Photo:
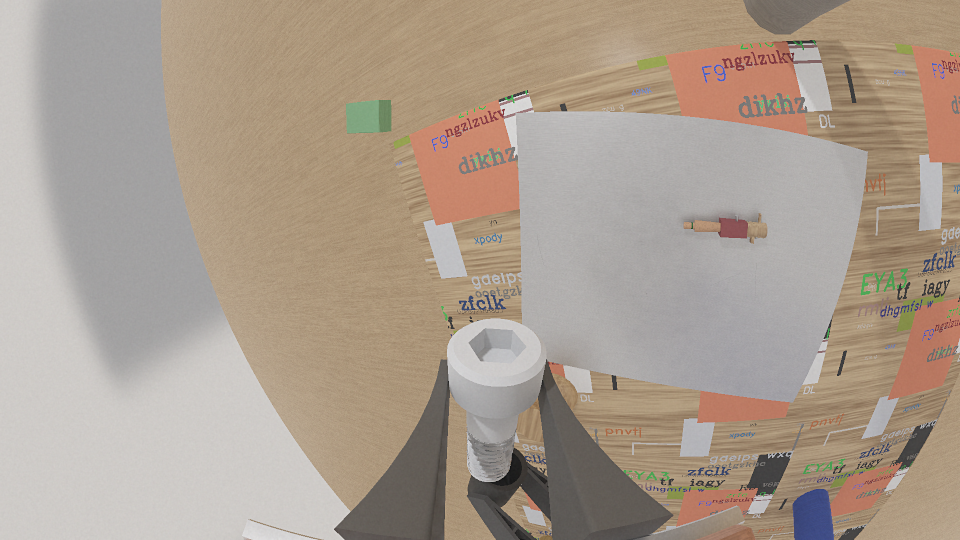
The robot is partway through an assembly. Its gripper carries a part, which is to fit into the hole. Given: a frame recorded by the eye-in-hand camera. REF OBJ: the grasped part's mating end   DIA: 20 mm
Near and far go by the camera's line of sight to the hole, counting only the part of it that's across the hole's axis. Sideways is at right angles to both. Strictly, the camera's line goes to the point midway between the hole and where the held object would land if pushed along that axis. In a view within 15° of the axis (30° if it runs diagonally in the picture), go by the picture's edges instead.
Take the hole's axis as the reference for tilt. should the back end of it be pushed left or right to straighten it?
right
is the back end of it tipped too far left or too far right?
left
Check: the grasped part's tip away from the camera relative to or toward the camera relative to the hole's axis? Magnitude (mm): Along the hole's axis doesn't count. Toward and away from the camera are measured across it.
toward, 8.7 mm
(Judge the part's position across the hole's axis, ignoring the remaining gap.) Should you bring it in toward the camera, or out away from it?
Out away from it
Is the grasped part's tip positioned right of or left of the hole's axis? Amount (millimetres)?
left, 6.3 mm
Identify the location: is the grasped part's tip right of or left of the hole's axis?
left
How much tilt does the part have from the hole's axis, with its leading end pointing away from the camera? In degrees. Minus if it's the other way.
-5
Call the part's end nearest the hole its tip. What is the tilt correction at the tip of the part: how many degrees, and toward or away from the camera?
5° away from the camera
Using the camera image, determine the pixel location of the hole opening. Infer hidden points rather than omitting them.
[501, 467]
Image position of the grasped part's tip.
[488, 464]
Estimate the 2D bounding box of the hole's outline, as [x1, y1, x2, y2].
[481, 449, 521, 485]
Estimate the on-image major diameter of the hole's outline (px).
41 px
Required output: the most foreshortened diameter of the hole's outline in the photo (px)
36 px
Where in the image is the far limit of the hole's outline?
[509, 450]
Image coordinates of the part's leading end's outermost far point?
[495, 450]
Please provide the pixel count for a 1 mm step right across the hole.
1.9
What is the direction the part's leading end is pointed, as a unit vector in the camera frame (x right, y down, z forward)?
[-0.02, 0.87, 0.48]
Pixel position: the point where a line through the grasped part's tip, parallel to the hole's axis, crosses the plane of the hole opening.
[483, 476]
